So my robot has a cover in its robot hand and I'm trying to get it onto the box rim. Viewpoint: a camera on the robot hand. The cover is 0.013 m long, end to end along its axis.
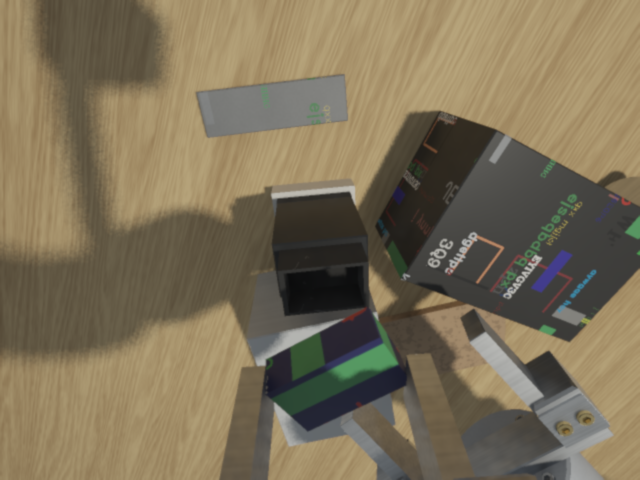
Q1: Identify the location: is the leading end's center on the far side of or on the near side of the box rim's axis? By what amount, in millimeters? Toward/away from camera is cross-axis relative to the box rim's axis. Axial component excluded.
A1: 7.2 mm to the far side
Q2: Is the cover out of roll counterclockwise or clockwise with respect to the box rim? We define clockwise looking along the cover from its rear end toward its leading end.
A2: counterclockwise
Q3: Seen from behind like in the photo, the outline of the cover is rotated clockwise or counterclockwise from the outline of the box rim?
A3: counterclockwise
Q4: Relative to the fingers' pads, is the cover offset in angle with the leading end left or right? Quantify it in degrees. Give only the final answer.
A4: 6° left
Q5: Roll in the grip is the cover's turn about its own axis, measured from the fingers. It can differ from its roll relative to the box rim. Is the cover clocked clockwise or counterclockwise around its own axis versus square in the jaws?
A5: counterclockwise
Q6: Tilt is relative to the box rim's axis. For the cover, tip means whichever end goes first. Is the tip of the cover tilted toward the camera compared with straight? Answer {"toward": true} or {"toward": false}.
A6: {"toward": true}
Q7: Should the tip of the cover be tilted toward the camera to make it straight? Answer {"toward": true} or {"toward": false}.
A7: {"toward": false}
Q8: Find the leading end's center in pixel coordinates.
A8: (333, 354)
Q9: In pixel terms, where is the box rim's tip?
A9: (325, 289)
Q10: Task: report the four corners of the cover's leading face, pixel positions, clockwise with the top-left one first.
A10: (265, 358), (368, 305), (398, 350), (304, 396)
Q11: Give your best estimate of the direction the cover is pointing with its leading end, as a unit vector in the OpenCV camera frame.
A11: [-0.13, -0.51, 0.85]
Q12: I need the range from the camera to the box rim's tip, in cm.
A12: 13.4 cm
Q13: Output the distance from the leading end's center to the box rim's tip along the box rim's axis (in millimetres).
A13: 25.5
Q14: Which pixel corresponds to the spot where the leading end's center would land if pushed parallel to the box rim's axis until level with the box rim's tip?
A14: (327, 305)
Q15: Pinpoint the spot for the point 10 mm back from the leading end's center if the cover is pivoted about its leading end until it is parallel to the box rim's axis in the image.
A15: (337, 379)
